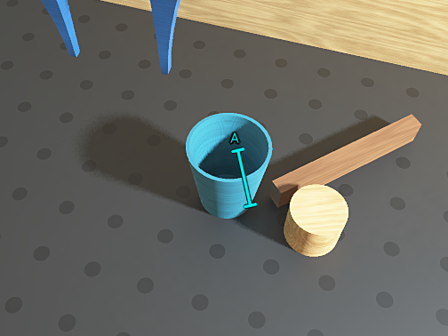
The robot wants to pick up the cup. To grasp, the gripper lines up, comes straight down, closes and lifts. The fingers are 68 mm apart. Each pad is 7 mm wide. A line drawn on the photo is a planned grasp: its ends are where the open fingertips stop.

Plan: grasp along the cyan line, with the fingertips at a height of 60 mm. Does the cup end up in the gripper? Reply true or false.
true
